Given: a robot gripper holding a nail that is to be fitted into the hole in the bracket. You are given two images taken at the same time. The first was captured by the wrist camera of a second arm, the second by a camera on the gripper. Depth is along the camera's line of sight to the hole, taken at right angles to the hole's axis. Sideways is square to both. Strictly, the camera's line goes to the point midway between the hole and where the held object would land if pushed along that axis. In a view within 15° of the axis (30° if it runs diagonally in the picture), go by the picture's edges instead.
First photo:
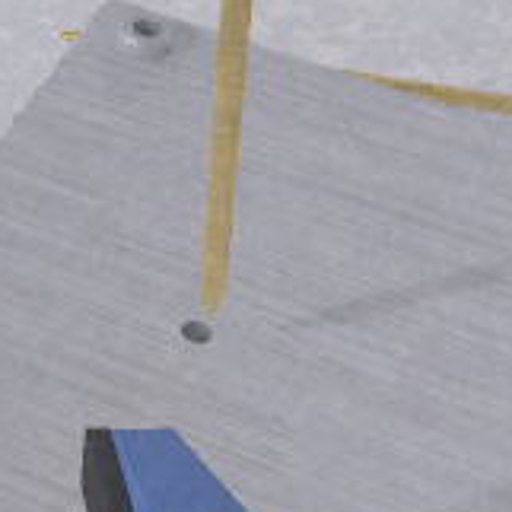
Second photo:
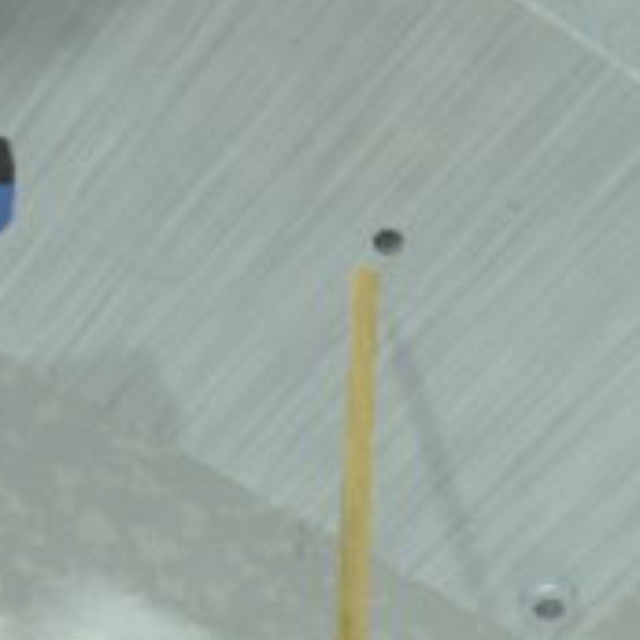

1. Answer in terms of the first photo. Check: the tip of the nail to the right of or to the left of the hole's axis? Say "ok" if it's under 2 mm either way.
ok

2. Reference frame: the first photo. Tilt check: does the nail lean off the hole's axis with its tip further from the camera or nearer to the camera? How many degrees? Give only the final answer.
further, 5 deg

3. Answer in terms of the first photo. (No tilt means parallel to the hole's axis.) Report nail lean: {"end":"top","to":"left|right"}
{"end":"top","to":"left"}

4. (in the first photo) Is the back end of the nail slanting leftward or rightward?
It slants leftward.

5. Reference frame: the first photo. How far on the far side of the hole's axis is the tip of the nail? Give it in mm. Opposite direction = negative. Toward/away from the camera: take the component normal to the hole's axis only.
-1.7

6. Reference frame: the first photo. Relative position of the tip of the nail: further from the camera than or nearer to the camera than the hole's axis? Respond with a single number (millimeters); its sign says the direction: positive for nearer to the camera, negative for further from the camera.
1.7
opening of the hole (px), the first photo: (197, 332)
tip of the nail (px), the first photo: (210, 316)
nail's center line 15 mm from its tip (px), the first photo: (223, 156)
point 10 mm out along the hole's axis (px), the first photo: (231, 229)
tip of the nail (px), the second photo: (364, 263)
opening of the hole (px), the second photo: (388, 242)
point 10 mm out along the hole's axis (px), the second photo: (388, 321)
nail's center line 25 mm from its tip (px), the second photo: (358, 421)
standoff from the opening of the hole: 3.2 mm
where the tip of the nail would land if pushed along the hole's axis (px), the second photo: (365, 238)
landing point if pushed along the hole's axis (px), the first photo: (199, 348)
